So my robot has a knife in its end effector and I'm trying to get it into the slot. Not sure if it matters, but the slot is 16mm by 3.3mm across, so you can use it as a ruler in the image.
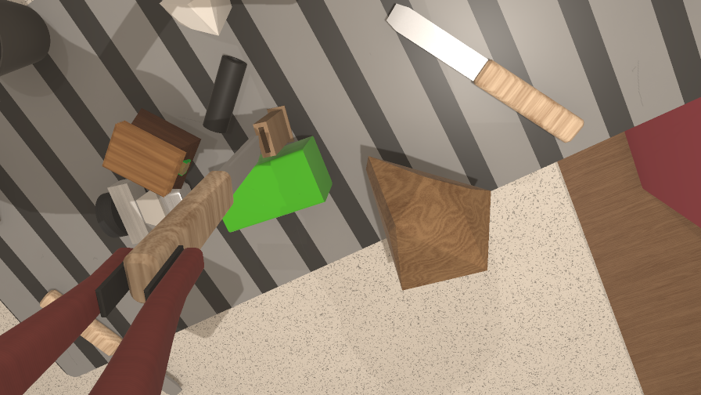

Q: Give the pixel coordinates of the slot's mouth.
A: [264, 140]
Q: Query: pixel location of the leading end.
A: [258, 144]
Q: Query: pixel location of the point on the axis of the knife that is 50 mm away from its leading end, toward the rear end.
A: [232, 175]
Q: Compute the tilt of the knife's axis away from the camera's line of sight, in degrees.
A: 22°
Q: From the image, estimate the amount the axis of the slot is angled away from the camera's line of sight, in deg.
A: 22°
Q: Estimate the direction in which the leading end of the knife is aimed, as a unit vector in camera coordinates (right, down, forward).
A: [0.06, -0.38, 0.92]
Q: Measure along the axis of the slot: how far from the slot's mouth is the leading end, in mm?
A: 11.8 mm
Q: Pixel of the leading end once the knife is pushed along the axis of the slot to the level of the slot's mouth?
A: [263, 139]
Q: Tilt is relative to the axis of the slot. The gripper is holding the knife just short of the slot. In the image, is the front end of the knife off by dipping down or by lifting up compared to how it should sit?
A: up
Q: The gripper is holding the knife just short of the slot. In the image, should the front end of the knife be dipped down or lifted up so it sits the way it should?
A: down
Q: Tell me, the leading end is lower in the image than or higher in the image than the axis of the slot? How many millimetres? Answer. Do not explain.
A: higher, 0.2 mm
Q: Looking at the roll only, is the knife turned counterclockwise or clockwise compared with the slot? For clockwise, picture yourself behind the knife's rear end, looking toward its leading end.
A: clockwise
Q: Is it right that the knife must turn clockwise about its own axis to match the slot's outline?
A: no
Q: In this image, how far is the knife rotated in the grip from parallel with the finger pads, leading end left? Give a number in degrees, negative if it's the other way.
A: -3
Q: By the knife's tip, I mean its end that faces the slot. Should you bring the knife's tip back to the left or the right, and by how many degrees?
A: The right, 2°
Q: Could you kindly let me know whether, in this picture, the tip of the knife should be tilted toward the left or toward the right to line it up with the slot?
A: The tip should be tilted toward the right.
